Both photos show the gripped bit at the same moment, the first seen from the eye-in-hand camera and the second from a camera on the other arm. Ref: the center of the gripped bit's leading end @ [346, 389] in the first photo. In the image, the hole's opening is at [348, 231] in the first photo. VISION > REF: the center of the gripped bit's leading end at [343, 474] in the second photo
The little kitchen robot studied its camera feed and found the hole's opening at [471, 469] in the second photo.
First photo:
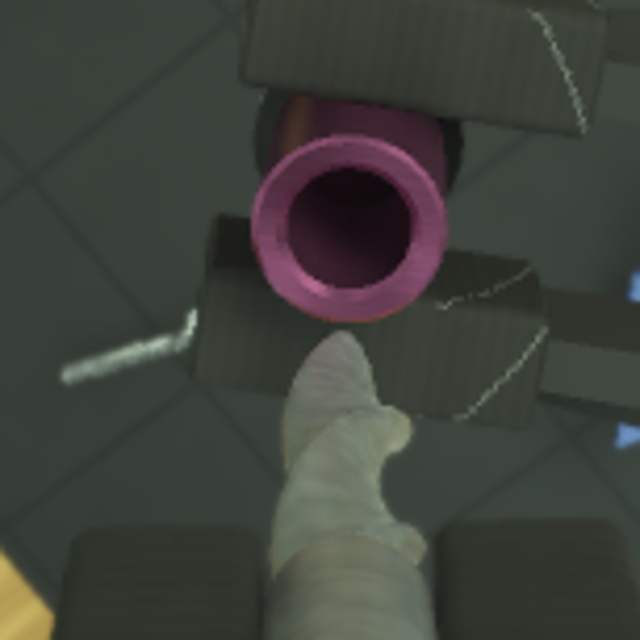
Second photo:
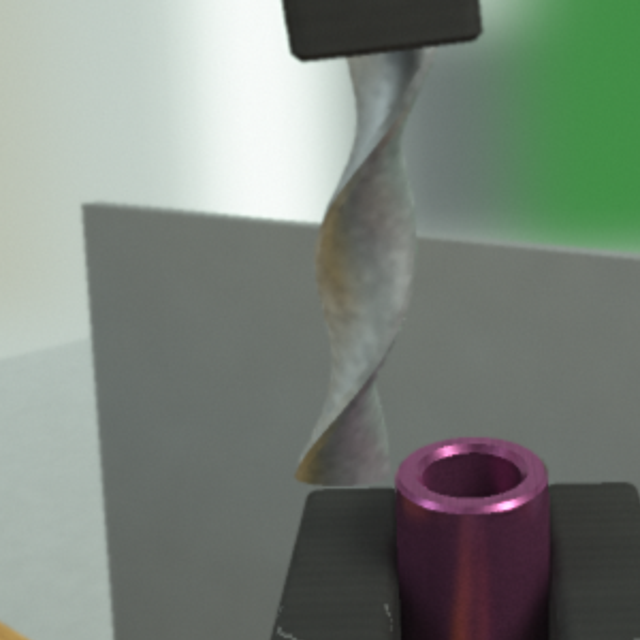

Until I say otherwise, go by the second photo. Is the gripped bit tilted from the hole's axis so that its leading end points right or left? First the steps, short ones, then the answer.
Leading end at [343, 474]
30 mm back along its center line: [380, 120]
If it were straight, that would be at [324, 116]
The difference has a component of 56.0 px right
At about 13.14 px/mm, that's 56.0 / 13.14 = 4.3 mm
Its back end leans asin(4.3 / 30) = 8° that way, so its leading end points left
Answer: Left
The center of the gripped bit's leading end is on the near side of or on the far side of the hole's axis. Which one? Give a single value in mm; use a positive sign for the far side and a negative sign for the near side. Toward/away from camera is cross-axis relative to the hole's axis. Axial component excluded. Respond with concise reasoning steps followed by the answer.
The second photo: leading end at [343, 474], hole at [471, 469]
The first photo: leading end at [346, 389], hole at [348, 231]
Let g be the gap along the axis, d the offset away from the second photo's camera, and s the offset to the right in the second photo
s ≈ -10.8 mm
In the second photo it looks -0.2 mm out along the axis: 0.89 g + 0.46 d + 0.03 s = -0.2
In the first photo it looks 1.0 mm across the axis (right is positive): -1.0 d = 1.0
Solving: g = 0.7 mm, d = -1.0 mm
Answer: -1.0
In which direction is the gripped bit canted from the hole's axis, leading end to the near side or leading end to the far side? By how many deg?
Far side, 1°
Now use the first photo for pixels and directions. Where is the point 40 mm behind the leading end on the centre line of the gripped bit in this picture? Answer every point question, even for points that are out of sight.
[349, 627]
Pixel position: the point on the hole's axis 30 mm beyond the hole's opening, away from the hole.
[327, 427]
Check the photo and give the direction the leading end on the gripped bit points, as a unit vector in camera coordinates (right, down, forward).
[-0.02, -0.03, 1.00]
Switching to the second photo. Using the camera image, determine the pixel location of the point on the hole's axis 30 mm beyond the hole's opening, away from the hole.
[463, 118]
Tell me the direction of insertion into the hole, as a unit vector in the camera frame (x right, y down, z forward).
[0.02, 0.98, 0.21]
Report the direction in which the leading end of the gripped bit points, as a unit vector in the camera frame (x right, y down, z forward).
[-0.12, 0.97, 0.23]
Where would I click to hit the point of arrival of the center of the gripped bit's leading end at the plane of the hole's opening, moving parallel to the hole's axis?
[343, 482]
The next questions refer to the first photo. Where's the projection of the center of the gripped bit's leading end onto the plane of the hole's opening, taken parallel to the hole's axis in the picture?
[347, 385]
